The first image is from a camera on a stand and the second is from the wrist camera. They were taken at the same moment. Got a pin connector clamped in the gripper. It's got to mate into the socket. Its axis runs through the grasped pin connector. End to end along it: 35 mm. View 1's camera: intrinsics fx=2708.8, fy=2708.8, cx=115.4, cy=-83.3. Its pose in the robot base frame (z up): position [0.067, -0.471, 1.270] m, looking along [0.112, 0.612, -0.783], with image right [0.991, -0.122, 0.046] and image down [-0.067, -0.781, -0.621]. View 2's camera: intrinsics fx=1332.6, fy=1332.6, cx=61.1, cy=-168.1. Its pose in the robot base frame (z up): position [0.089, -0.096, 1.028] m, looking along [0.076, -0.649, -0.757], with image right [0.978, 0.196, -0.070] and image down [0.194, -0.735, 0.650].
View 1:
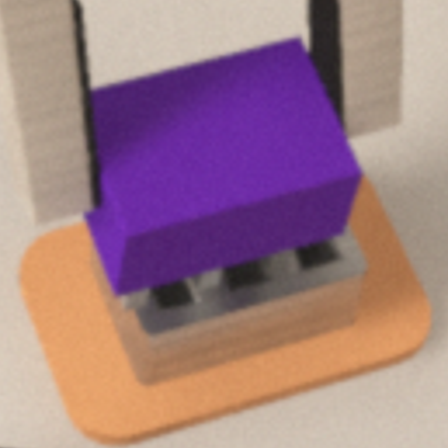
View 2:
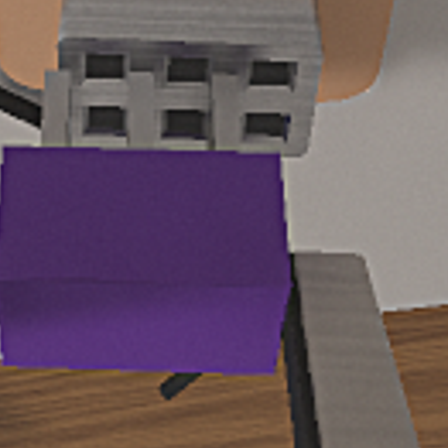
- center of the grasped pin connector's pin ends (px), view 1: (190, 245)
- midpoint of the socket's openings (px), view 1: (229, 236)
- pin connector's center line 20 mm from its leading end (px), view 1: (204, 182)
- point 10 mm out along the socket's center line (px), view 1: (234, 202)
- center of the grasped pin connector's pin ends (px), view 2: (139, 103)
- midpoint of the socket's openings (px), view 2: (186, 99)
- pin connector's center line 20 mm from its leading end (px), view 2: (139, 226)
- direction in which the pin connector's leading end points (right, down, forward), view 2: [0.05, -0.70, 0.72]
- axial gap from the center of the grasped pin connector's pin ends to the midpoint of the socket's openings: 1.0 mm
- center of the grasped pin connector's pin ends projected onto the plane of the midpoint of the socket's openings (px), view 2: (140, 98)
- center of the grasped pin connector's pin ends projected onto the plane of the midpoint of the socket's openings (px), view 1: (189, 249)
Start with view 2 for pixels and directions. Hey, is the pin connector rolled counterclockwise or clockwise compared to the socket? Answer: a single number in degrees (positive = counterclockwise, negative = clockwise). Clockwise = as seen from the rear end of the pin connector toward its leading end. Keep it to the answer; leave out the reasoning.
0
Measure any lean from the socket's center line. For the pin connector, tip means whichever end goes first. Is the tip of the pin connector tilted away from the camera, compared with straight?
No
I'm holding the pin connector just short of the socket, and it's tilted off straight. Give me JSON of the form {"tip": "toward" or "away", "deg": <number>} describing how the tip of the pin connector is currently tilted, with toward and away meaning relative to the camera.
{"tip": "toward", "deg": 4}
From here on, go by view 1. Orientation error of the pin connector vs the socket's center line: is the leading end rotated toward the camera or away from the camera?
away
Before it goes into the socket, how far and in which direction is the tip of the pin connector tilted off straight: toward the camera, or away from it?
3° away from the camera
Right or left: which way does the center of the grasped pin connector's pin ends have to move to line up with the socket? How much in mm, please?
6.0 mm right
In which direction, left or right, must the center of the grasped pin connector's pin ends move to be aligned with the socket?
right
